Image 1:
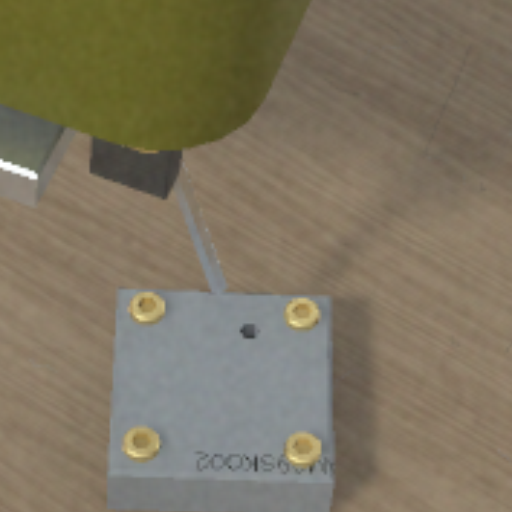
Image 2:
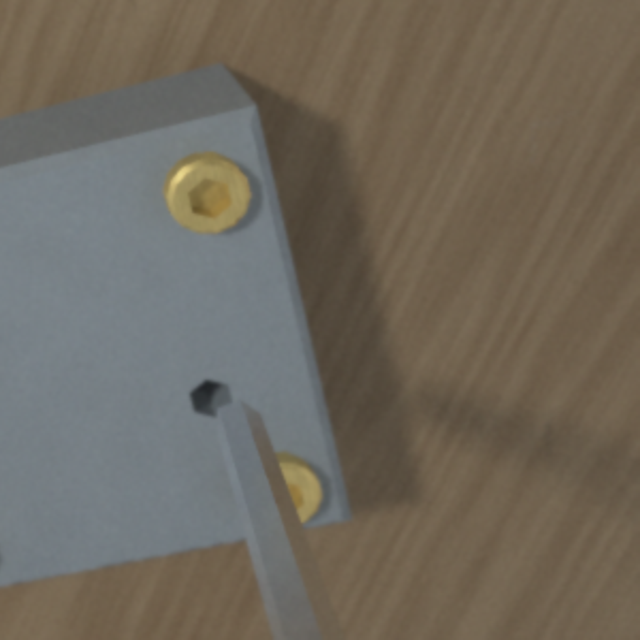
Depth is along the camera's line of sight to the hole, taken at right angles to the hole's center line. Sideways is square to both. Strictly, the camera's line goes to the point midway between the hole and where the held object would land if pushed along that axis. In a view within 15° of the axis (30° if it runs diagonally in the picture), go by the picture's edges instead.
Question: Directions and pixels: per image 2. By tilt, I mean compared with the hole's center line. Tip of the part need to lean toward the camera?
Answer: Yes
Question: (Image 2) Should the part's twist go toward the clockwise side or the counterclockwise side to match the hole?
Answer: counterclockwise
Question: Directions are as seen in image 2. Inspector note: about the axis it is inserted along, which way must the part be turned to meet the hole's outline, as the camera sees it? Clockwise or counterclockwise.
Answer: counterclockwise
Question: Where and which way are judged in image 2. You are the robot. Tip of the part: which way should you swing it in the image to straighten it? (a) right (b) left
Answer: b
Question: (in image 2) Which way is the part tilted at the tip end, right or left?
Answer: Right
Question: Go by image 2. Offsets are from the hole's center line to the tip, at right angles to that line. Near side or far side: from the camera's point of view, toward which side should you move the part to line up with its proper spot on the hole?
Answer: Far side
